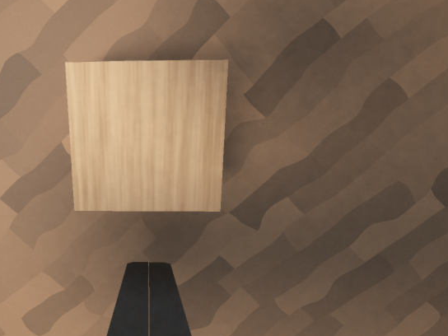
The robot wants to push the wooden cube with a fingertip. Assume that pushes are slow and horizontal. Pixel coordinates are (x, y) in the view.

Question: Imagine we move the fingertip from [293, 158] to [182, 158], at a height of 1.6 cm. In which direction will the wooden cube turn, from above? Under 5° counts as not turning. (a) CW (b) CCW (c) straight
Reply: a
